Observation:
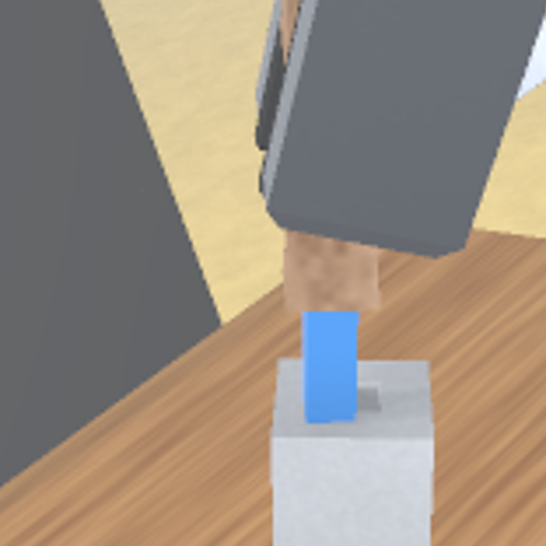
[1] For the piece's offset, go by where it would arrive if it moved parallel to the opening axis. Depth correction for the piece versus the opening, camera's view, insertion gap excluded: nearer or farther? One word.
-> farther
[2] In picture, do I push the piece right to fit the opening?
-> Yes
